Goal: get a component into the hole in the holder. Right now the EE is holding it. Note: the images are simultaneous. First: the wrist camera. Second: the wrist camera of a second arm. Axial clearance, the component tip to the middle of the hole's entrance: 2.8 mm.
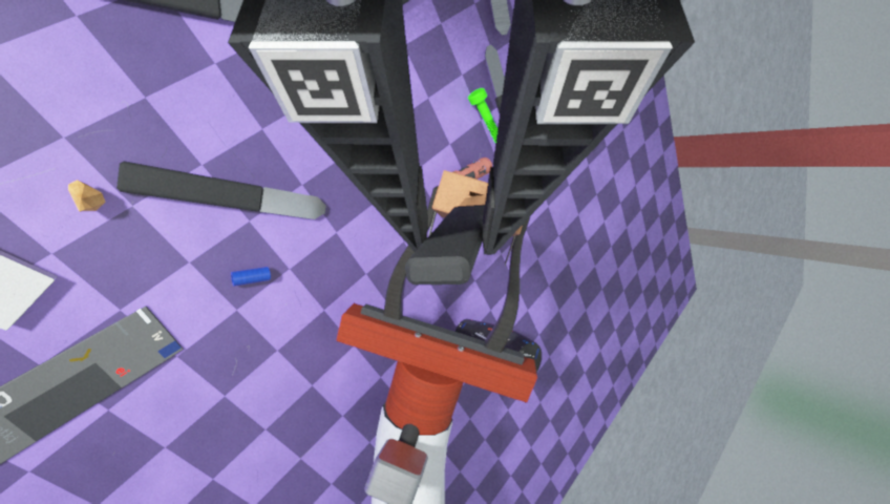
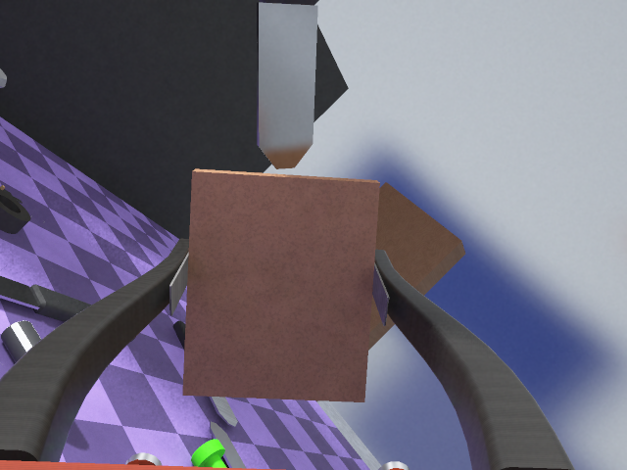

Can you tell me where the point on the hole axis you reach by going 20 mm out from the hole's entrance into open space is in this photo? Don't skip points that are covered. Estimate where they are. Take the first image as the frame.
(485, 193)

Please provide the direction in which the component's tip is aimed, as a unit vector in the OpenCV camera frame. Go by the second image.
[-0.03, 0.92, 0.39]

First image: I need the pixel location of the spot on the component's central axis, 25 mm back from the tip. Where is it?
(477, 203)

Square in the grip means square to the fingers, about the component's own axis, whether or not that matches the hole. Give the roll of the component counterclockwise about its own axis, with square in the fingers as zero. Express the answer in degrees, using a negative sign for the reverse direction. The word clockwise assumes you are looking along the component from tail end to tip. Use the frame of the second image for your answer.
6.1

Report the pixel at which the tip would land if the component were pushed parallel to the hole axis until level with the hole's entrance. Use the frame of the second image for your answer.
(284, 176)

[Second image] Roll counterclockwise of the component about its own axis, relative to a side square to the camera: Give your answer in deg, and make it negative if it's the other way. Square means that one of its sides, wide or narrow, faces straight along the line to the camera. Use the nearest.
20.0

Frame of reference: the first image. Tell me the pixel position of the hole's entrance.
(484, 197)

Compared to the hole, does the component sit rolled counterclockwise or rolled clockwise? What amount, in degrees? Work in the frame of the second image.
20.5° counterclockwise

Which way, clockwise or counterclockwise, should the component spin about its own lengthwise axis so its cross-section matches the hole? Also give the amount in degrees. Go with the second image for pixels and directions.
20.5° clockwise

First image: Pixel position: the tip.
(481, 196)

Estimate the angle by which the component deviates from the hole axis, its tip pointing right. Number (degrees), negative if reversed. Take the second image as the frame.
2.1

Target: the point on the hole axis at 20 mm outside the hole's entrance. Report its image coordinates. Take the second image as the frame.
(293, 117)

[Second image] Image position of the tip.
(285, 168)

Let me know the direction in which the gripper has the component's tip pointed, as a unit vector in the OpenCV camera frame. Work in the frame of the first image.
[0.19, -0.30, 0.93]

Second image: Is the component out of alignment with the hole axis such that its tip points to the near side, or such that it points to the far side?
Far side

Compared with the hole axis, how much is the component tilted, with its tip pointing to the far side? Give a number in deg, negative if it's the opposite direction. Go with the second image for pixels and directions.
18.5

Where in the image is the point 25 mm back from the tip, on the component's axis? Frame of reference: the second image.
(286, 91)

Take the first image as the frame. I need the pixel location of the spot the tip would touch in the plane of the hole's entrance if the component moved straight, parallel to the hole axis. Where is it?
(481, 196)

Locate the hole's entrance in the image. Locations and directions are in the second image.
(290, 177)
